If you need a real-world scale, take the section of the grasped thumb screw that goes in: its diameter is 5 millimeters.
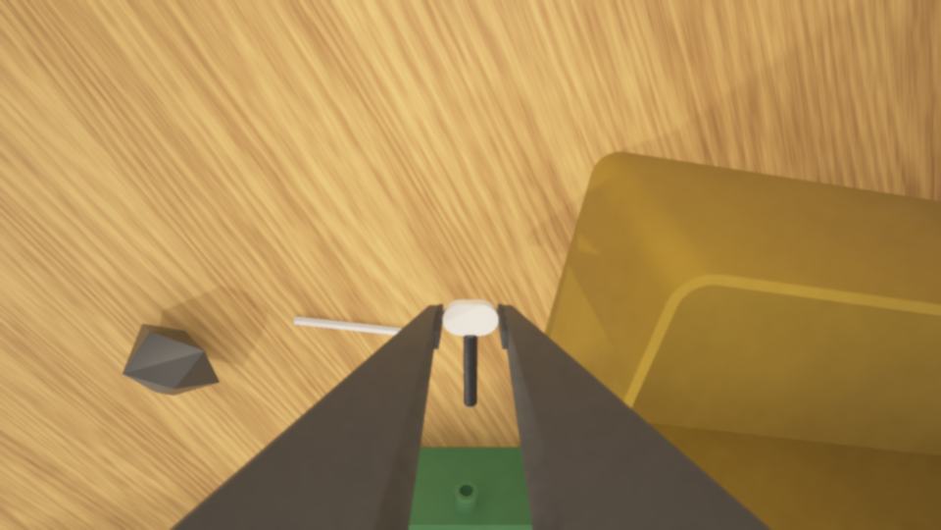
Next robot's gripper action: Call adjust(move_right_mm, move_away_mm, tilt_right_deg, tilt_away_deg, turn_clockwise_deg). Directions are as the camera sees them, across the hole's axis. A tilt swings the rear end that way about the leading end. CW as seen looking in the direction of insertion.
adjust(-1.7, -0.1, 0, 0, 0)
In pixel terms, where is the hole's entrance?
(466, 489)
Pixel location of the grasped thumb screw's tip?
(470, 402)
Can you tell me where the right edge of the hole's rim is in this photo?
(473, 489)
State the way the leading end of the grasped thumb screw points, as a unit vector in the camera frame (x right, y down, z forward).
[0.00, 0.86, 0.52]
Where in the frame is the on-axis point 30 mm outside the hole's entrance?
(466, 439)
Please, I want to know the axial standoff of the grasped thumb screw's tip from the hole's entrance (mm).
49 mm
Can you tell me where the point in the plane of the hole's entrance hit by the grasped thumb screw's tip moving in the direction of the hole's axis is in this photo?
(470, 489)
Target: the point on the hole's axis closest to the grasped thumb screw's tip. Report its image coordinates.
(465, 402)
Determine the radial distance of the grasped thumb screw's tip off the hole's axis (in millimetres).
2 mm
